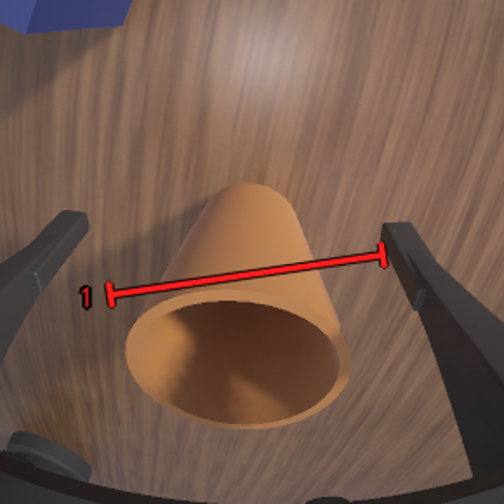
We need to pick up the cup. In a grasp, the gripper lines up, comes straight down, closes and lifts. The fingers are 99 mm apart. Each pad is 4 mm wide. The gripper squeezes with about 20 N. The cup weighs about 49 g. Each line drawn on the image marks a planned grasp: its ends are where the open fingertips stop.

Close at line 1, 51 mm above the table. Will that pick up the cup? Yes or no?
Yes
